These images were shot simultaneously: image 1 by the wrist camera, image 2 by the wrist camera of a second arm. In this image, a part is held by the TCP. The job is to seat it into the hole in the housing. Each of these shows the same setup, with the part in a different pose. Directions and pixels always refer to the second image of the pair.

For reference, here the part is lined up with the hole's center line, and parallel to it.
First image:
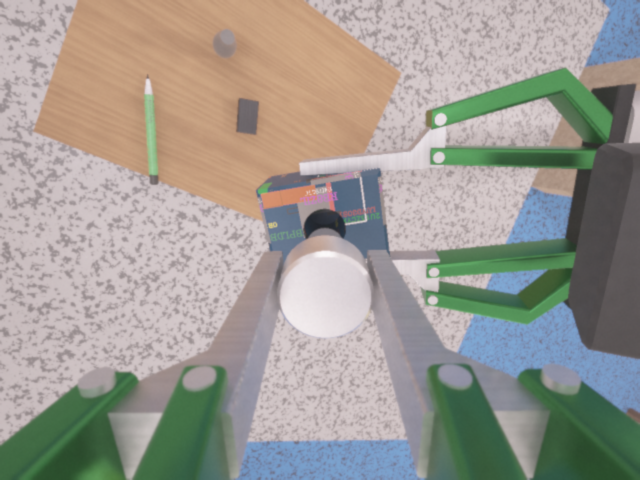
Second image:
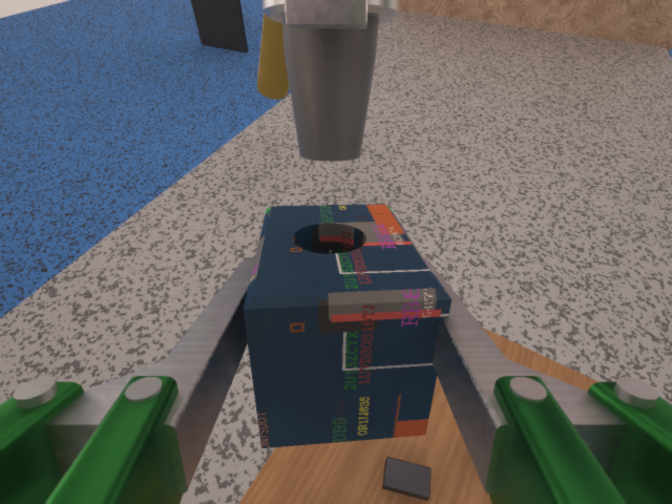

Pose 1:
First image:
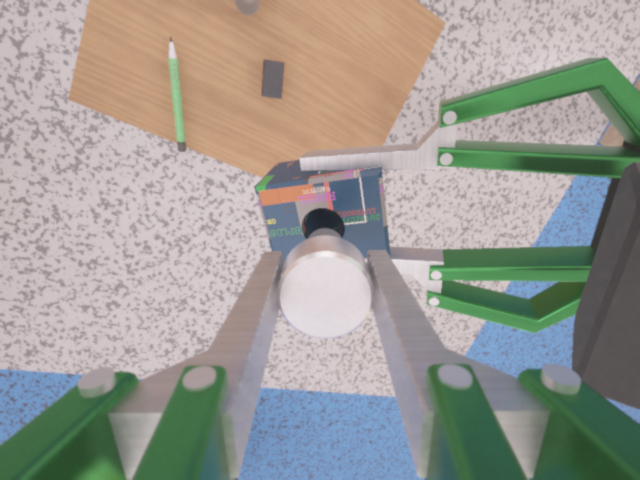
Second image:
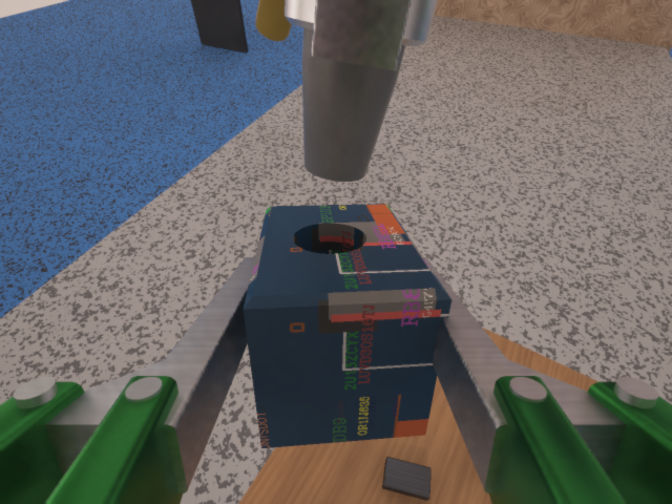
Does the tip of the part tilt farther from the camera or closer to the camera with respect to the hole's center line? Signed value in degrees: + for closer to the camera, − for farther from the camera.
-8
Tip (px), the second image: [335, 168]
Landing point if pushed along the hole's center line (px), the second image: [334, 242]

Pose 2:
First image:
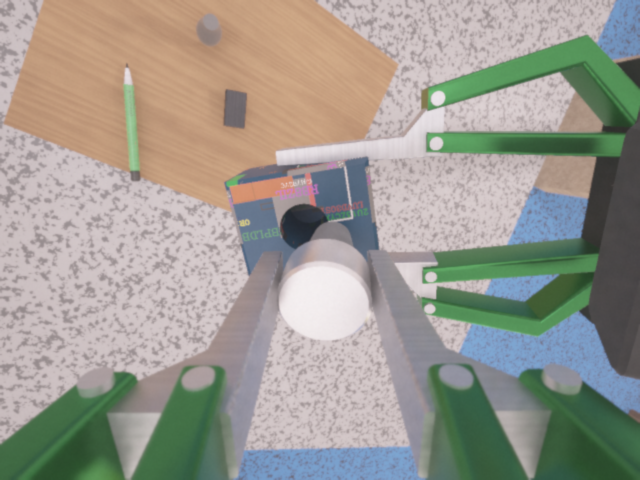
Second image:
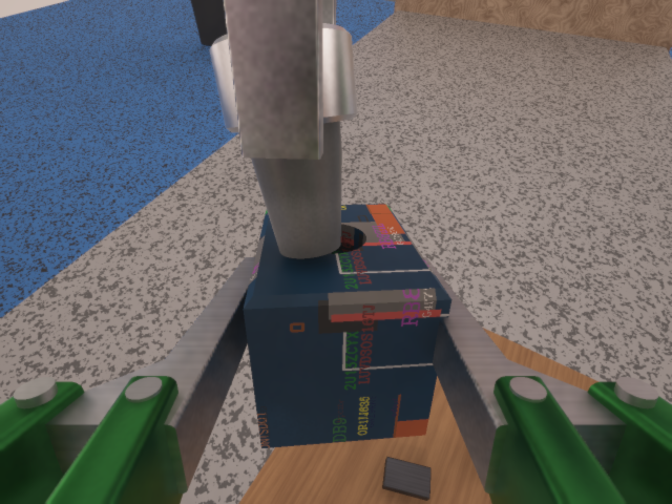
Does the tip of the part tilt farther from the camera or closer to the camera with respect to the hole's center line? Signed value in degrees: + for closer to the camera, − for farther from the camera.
6
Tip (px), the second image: [310, 246]
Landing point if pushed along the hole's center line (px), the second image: [310, 255]

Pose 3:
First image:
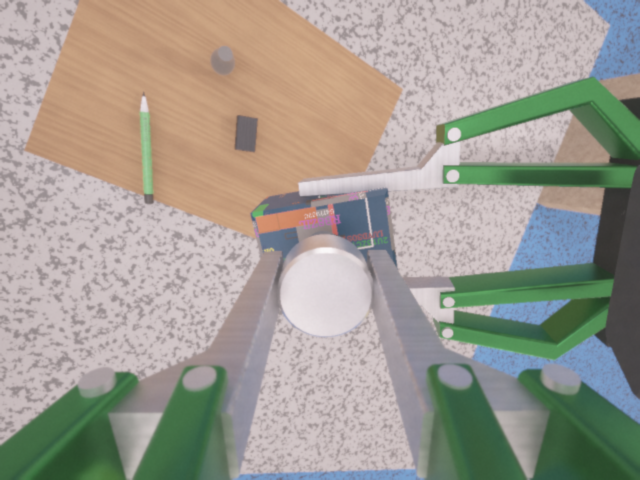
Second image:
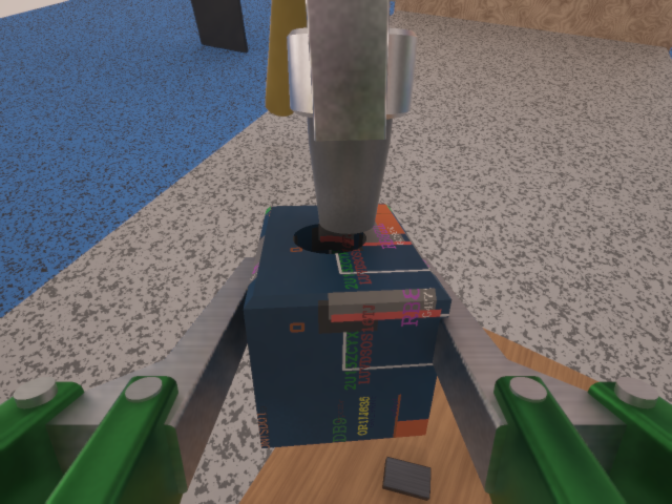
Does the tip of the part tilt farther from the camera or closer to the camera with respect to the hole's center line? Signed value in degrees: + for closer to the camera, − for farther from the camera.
-1
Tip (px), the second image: [346, 222]
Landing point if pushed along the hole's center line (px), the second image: [346, 235]

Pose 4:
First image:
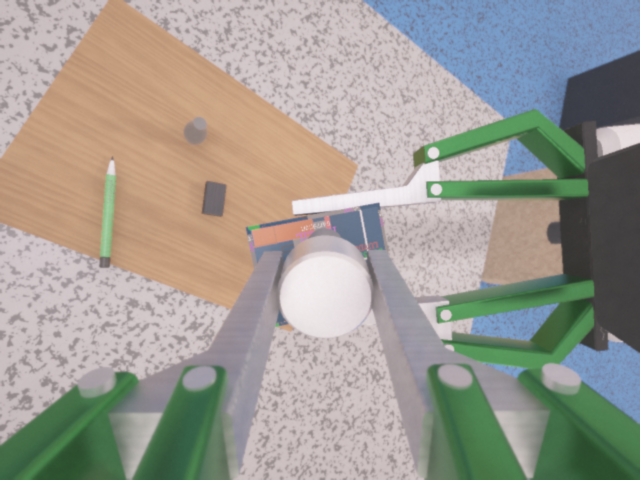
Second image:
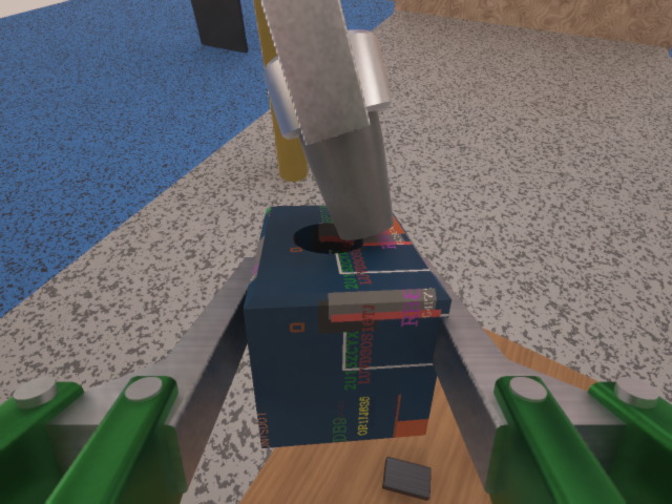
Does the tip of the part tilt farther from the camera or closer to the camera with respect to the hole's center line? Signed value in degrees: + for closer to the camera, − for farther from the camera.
9
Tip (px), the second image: [366, 229]
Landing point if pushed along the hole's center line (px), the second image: [366, 238]
